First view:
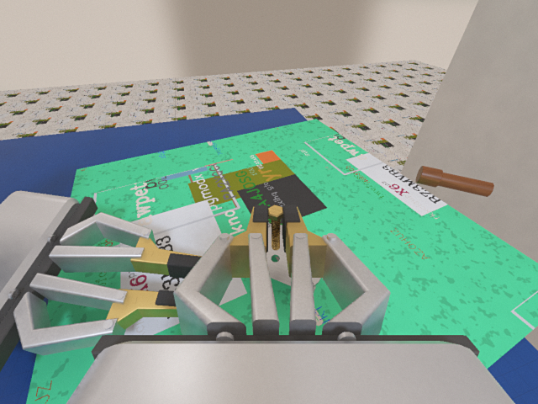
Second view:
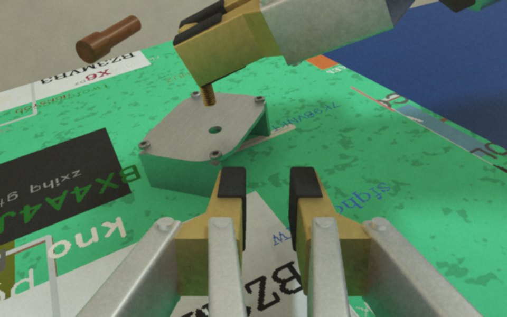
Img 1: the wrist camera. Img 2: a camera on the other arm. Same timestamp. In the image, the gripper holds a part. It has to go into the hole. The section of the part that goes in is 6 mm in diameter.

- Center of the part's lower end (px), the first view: (275, 247)
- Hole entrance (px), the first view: (275, 258)
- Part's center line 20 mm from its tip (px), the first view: (275, 228)
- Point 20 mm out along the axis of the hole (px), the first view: (275, 241)
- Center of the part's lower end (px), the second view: (210, 103)
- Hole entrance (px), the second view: (215, 129)
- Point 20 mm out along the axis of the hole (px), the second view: (206, 92)
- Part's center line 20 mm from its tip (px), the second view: (199, 63)
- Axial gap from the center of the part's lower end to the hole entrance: 14.2 mm
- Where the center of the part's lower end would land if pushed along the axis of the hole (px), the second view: (216, 129)
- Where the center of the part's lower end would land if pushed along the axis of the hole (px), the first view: (275, 259)

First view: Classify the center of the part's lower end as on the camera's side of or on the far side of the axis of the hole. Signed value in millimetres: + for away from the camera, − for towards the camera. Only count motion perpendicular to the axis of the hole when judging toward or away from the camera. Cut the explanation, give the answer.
-0.5

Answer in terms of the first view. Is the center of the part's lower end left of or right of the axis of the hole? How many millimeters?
0.1 mm right
